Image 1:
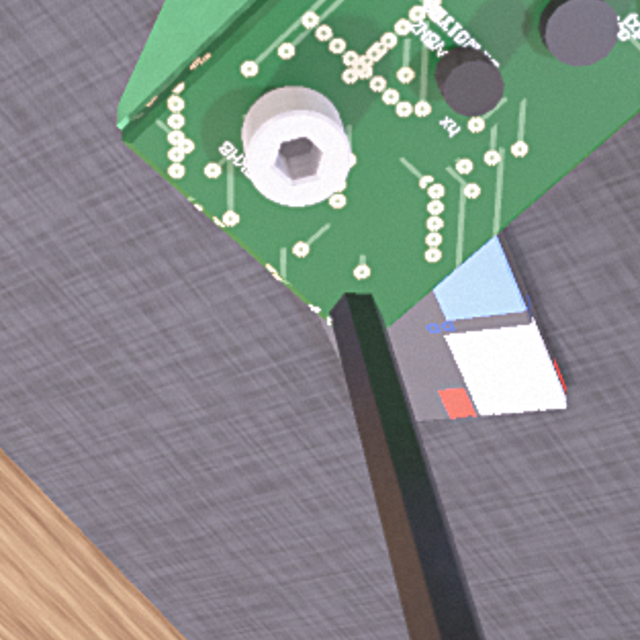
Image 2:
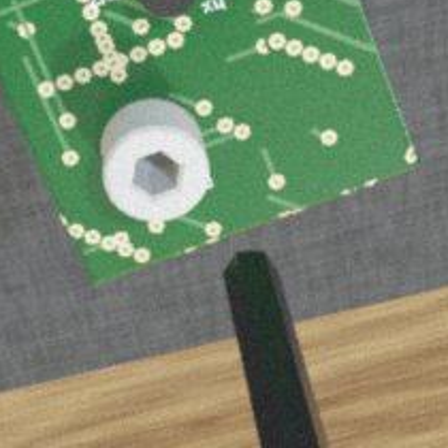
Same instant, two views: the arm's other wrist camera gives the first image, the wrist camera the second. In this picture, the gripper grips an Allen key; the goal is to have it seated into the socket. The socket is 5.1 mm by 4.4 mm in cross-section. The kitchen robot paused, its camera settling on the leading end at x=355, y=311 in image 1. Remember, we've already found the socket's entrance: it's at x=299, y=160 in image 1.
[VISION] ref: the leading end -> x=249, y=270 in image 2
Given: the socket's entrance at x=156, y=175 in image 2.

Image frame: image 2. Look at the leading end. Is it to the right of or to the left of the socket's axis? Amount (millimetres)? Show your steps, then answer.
Leading end at x=249, y=270, socket at x=156, y=175
Gap along the axis ≈ 18.0 mm
Pushed straight in, it lands at x=224, y=171
Its miss has a component of 67.6 px to the right
Scale that way ≈ 10.32 px/mm
Offset = 67.6 / 10.32 = 6.6 mm
Final answer: right, 6.6 mm

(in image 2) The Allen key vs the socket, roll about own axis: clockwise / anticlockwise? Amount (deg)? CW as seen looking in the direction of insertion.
clockwise, 20 degrees

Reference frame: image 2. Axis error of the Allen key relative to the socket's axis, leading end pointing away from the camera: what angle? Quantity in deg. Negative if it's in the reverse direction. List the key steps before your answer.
If it were straight, the Allen key would be seen about 32° from end-on
It's seen about 32° from end-on
Its rear end leans 32 - 32 = 0°
Final answer: 0

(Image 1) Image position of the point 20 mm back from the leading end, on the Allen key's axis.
x=398, y=463

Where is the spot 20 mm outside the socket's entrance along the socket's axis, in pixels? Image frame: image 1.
x=326, y=263

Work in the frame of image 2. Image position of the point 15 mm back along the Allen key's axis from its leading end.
x=277, y=380

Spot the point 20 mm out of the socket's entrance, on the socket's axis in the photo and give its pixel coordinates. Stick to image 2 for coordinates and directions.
x=172, y=288

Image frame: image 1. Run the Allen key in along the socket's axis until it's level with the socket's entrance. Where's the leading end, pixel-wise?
x=327, y=214

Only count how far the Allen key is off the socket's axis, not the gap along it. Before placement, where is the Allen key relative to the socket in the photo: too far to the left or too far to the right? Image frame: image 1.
It's too far to the right.
